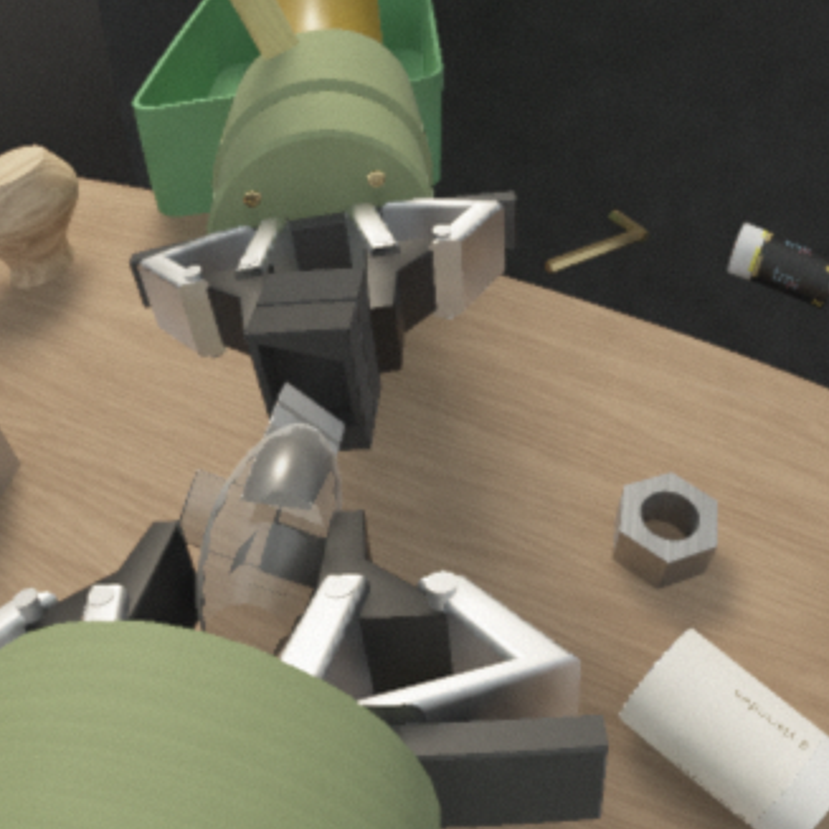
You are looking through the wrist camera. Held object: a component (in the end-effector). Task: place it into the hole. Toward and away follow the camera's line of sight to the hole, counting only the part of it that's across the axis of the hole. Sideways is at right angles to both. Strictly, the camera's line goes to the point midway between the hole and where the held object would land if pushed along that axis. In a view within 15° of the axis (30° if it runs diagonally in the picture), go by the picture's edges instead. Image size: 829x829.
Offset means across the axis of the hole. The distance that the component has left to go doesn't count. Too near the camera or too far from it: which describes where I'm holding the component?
Too far from it.
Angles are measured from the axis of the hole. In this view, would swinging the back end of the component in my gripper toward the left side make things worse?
Yes
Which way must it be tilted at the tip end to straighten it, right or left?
left
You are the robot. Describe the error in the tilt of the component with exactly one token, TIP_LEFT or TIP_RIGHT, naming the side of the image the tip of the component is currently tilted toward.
TIP_RIGHT
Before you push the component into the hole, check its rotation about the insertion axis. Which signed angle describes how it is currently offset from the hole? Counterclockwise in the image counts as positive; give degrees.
-29°
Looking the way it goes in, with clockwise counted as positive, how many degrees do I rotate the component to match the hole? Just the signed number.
-29
